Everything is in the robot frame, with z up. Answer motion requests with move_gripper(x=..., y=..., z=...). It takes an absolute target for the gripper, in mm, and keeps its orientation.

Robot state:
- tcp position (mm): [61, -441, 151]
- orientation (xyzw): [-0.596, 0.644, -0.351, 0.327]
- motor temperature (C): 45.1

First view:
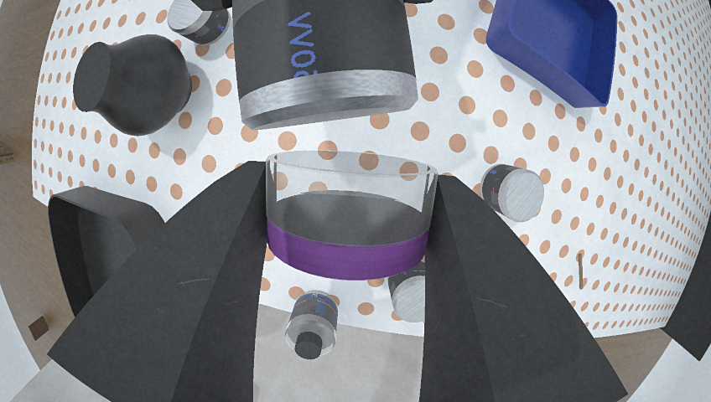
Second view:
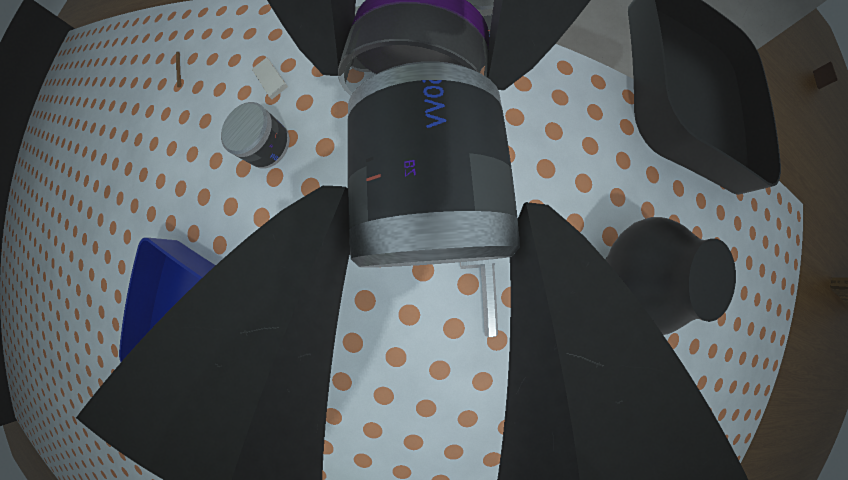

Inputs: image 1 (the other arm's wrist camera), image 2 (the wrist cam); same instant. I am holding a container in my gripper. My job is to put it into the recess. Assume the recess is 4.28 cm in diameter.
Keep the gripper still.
move_gripper(x=61, y=-441, z=151)
